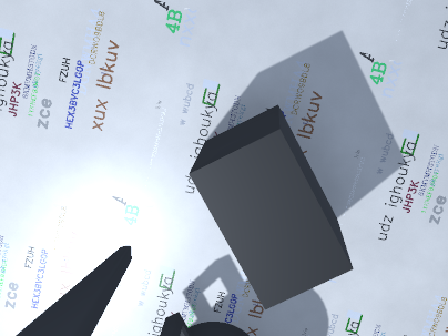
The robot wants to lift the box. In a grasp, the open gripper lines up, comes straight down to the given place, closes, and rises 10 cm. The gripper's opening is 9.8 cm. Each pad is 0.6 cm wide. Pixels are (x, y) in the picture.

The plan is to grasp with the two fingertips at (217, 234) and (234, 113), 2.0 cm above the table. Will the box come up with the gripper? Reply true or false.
false
